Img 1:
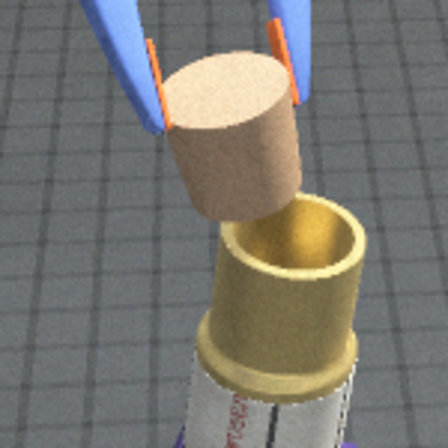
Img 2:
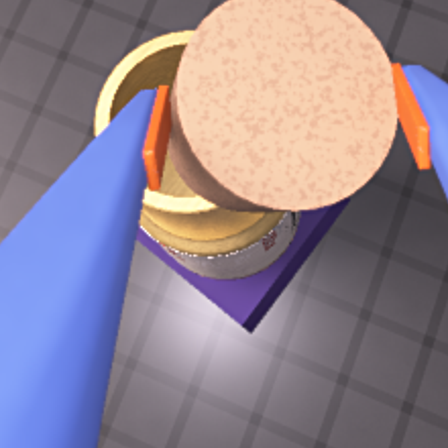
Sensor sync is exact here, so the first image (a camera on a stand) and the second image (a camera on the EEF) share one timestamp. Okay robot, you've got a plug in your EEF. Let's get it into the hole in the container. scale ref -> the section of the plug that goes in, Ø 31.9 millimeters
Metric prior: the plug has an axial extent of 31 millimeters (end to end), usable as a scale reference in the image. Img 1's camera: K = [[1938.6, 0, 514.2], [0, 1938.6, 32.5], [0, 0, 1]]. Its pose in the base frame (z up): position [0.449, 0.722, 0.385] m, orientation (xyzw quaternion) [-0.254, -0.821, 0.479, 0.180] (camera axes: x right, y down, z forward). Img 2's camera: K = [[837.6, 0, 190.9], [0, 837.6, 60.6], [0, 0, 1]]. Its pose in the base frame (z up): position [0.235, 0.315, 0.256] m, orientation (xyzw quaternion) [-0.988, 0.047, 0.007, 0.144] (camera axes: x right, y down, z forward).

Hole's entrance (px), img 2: x=187, y=117
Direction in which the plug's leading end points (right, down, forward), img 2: [-0.15, 0.25, 0.95]
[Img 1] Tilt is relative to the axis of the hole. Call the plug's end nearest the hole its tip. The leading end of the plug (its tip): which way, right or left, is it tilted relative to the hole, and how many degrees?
Right, 17°
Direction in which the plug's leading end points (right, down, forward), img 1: [0.12, 0.84, 0.53]
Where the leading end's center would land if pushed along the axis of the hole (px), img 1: x=241, y=226
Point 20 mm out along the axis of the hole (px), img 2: x=172, y=85
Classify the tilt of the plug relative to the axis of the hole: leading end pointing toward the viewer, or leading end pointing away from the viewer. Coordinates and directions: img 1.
Away
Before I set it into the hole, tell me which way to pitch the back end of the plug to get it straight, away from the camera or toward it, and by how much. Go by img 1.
Away from the camera by 3°
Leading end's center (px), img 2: x=244, y=131
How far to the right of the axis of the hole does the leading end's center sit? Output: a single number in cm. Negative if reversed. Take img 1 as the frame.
-1.40
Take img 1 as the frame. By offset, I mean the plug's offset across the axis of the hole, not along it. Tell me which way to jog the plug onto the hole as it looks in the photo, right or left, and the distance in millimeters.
Right, 14.0 millimeters
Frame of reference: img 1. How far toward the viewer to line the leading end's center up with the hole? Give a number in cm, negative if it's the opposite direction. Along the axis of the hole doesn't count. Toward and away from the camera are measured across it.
0.00
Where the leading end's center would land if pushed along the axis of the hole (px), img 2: x=248, y=149
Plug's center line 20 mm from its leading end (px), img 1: x=231, y=125
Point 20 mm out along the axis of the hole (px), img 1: x=303, y=170
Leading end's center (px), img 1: x=246, y=187
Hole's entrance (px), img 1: x=294, y=233
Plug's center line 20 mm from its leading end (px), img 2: x=270, y=109
